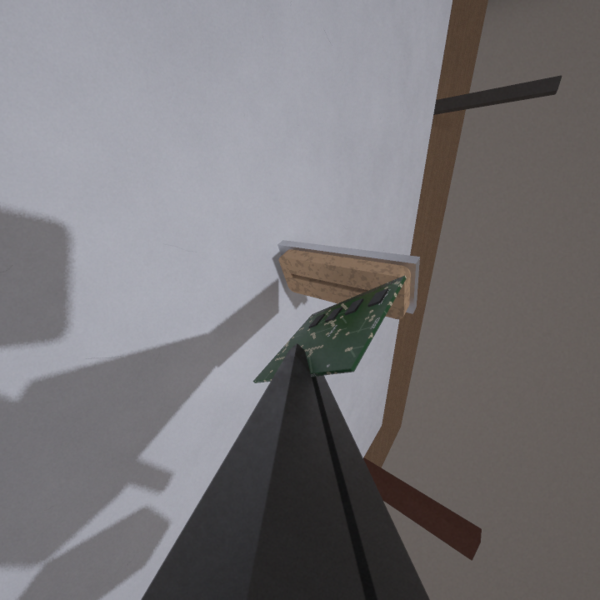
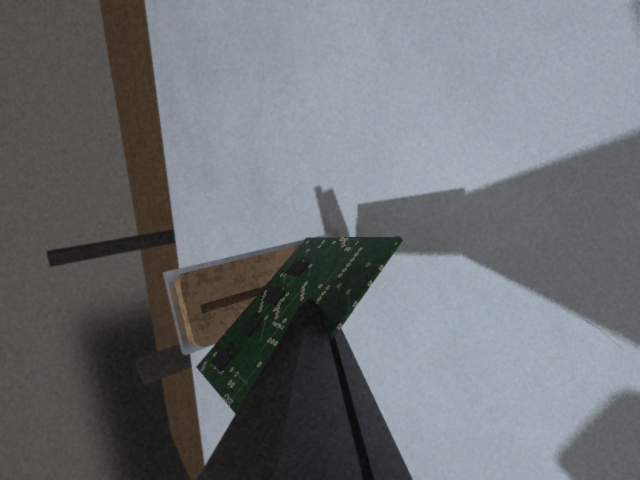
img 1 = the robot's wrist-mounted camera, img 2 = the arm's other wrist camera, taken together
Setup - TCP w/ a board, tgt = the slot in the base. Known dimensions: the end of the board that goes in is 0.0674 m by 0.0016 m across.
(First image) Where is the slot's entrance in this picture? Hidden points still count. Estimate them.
[336, 285]
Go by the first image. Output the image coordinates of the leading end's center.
[350, 299]
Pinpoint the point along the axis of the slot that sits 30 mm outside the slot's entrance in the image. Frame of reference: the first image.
[309, 319]
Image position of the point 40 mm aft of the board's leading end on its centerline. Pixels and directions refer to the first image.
[313, 348]
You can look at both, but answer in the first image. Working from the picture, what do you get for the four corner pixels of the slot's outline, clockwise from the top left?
[290, 273], [393, 295], [393, 300], [292, 277]
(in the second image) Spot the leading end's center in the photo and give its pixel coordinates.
[256, 297]
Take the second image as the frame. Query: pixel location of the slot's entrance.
[277, 286]
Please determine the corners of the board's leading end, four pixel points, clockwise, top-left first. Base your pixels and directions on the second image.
[303, 239], [306, 242], [201, 366], [198, 363]
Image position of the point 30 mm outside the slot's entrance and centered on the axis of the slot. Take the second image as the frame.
[312, 283]
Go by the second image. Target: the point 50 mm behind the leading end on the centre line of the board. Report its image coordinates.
[323, 321]
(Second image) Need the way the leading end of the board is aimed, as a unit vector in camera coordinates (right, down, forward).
[-0.54, 0.00, 0.84]
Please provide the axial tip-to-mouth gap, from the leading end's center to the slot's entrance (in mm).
9.2 mm
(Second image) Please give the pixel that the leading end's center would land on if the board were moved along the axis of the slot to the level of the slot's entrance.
[248, 298]
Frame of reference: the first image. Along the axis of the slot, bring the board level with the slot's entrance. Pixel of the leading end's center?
[358, 288]
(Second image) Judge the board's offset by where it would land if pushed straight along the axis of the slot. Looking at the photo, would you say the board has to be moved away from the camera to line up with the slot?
Yes
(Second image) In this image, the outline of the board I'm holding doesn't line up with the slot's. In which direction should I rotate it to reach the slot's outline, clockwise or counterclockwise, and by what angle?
Clockwise, 34.4°.
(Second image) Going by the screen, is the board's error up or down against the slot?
The error is down on the screen.
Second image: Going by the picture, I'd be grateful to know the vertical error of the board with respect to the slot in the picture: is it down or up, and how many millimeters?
Down, 4.6 mm
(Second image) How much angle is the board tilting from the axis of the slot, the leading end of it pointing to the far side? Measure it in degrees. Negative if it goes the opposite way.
+1.0
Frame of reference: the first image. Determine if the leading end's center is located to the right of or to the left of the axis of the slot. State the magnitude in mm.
right, 11.5 mm
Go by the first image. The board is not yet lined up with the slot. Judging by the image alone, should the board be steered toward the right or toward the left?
Toward the left
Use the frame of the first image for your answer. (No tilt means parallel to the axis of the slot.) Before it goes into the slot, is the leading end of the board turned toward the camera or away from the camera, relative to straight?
away
